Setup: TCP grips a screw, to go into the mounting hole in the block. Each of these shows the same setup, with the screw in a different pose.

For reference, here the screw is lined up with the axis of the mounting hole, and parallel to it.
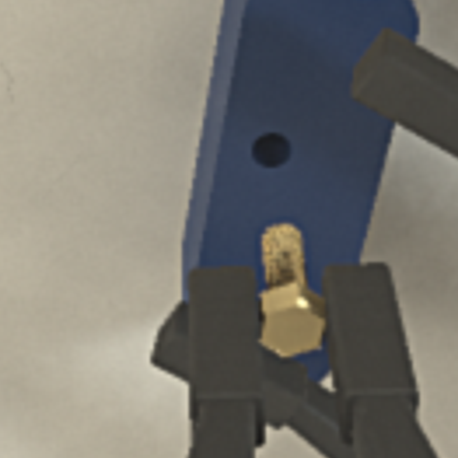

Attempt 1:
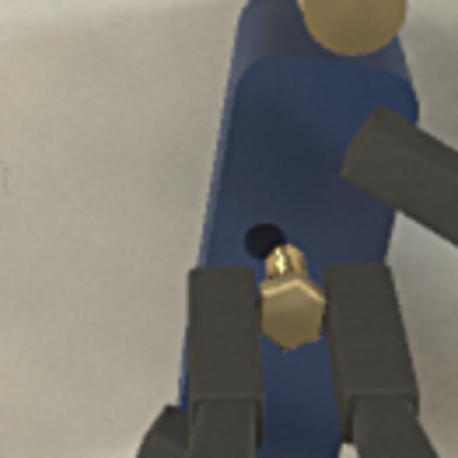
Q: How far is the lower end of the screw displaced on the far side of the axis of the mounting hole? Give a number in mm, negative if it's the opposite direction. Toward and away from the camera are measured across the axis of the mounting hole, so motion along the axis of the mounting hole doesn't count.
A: -1.5
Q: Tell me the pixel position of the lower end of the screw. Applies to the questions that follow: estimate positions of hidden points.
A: [286, 263]
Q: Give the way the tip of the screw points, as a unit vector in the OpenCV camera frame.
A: [0.03, -0.23, 0.97]

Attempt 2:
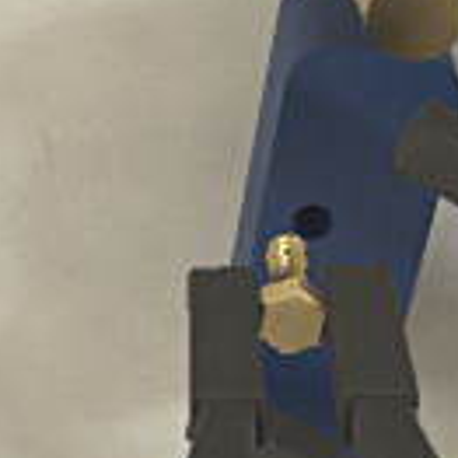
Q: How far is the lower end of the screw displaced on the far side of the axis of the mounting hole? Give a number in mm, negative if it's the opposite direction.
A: -5.8
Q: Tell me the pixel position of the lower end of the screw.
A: [287, 251]
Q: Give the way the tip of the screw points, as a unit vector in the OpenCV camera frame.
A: [0.03, -0.37, 0.93]

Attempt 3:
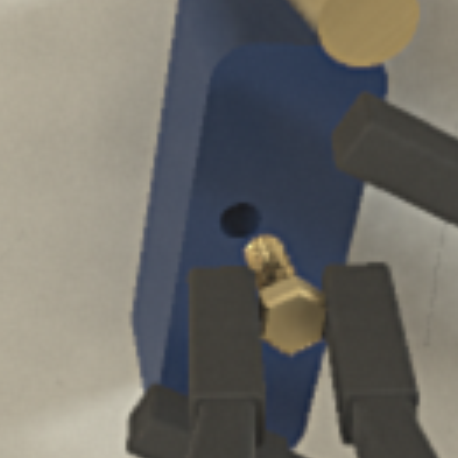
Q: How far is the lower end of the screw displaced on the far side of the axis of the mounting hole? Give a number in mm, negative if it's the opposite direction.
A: -2.5
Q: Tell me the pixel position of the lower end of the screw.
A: [264, 252]
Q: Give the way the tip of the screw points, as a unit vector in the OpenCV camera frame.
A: [-0.15, -0.36, 0.92]

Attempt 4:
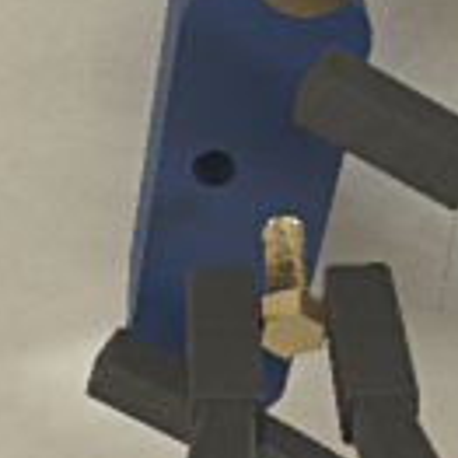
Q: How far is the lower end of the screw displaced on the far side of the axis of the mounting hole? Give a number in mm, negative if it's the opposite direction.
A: 5.2
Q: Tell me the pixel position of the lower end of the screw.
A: [283, 229]
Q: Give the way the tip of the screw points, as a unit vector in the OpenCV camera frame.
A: [-0.01, -0.62, 0.79]

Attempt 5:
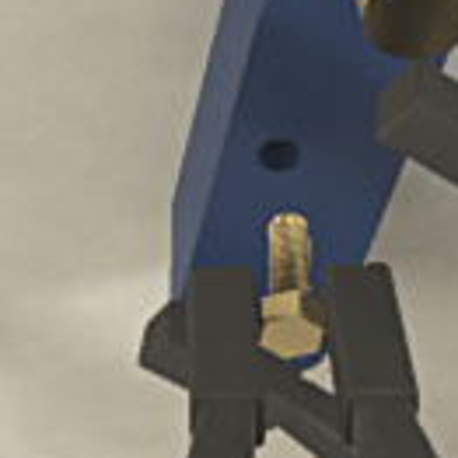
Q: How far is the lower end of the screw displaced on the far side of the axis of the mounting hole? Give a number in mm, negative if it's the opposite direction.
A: 5.4
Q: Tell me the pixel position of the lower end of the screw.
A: [288, 226]
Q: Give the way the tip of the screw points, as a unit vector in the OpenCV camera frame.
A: [0.04, -0.65, 0.76]
